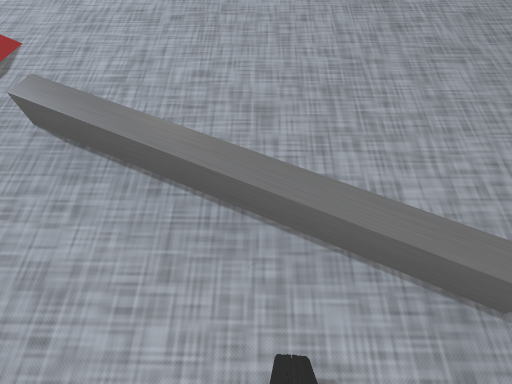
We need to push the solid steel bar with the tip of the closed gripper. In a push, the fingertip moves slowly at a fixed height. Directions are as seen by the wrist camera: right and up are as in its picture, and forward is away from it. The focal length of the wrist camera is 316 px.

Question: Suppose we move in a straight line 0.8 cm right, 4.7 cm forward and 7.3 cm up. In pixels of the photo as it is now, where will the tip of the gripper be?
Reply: (297, 166)

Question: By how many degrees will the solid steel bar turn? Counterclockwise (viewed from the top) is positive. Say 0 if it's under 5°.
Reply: 14
